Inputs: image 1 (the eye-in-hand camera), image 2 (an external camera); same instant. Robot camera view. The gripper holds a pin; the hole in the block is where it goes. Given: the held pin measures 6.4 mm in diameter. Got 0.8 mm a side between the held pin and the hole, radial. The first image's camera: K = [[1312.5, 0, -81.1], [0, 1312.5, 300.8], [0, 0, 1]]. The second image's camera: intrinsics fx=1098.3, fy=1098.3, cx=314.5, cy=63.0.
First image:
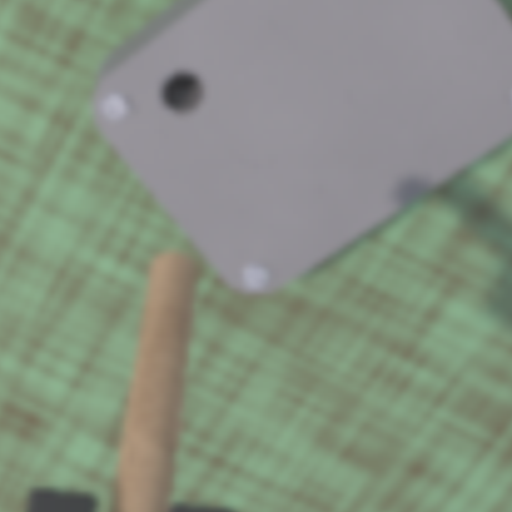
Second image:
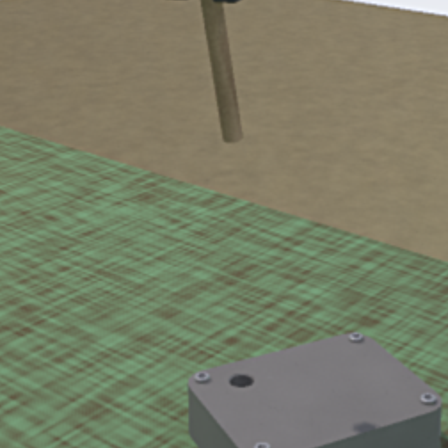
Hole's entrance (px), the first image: [182, 92]
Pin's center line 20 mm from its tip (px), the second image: [223, 80]

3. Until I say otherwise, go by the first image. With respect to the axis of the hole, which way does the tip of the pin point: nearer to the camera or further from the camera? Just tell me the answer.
Nearer

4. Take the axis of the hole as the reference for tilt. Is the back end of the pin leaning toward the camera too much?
No
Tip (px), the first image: [174, 271]
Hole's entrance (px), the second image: [241, 380]
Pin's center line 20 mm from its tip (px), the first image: [161, 364]
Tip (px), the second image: [232, 138]
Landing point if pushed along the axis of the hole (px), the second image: [233, 380]
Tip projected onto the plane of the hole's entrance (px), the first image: [169, 97]
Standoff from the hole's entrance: 84 mm
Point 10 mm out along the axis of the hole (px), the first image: [183, 107]

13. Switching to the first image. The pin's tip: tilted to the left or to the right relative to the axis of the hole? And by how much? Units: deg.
6° right

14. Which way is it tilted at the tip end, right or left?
right

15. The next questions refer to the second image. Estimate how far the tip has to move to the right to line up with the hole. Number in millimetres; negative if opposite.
3
